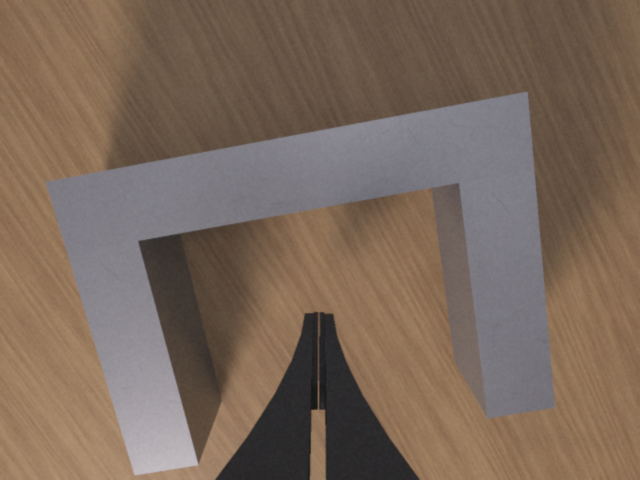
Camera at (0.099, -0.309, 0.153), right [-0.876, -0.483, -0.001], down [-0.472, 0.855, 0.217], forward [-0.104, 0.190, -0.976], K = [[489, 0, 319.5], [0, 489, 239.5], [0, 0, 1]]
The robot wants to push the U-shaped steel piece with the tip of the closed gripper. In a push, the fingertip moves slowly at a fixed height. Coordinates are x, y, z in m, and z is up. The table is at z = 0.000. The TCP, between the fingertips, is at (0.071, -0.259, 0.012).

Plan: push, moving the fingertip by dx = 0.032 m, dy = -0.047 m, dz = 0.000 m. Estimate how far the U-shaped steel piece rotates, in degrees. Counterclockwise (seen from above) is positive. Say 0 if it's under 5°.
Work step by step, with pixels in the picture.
The push goes from (319, 322) to (300, 134).
In the picture, it goes mostly up.
The center of mass is at (307, 246).
The push's line passes through the center of mass.
Pushing up, through the center of mass, slides it with almost no turn.
Answer: 0

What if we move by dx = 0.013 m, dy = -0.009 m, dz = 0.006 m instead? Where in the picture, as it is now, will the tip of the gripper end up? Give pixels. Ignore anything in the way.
(295, 283)

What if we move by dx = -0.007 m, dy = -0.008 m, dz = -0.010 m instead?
(351, 299)
